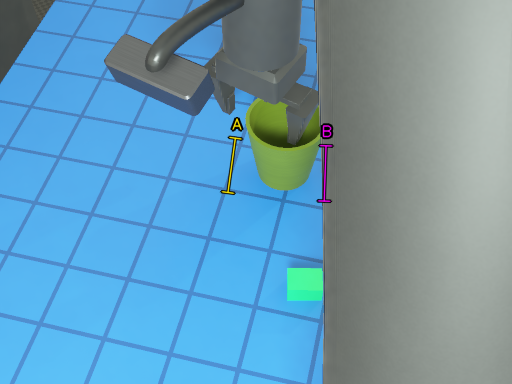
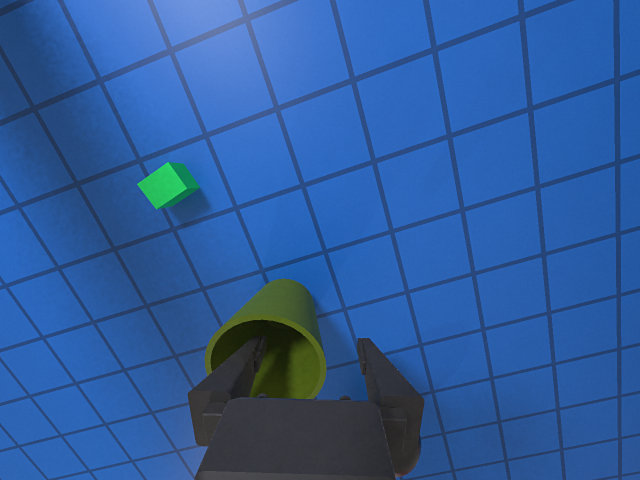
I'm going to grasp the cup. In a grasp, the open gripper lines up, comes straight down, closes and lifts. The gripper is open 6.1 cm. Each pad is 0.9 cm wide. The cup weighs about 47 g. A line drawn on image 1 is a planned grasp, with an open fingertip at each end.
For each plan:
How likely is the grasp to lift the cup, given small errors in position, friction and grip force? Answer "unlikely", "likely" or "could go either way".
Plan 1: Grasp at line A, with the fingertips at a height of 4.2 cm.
unlikely
